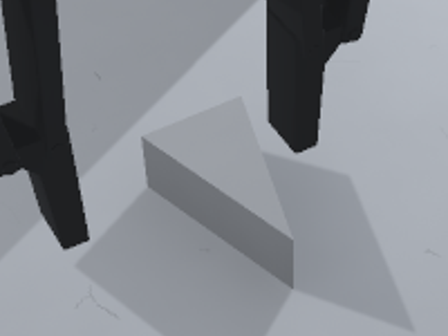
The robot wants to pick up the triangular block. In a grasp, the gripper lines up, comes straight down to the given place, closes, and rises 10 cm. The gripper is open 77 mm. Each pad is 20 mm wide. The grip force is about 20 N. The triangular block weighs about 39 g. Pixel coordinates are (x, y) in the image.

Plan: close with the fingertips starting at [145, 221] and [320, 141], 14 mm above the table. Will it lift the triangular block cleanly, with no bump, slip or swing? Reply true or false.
true
